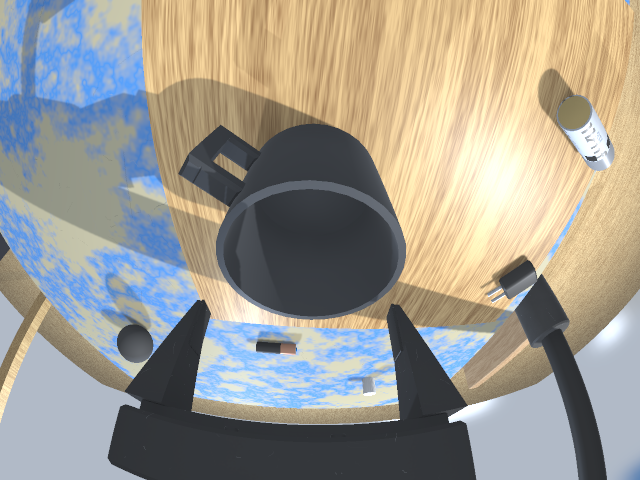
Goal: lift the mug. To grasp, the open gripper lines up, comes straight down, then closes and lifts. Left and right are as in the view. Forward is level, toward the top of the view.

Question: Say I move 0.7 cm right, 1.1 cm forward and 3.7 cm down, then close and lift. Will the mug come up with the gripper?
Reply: Yes.

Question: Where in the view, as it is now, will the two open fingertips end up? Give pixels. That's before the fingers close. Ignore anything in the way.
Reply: (231, 243) and (391, 245)

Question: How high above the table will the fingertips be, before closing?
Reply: 4.7 cm
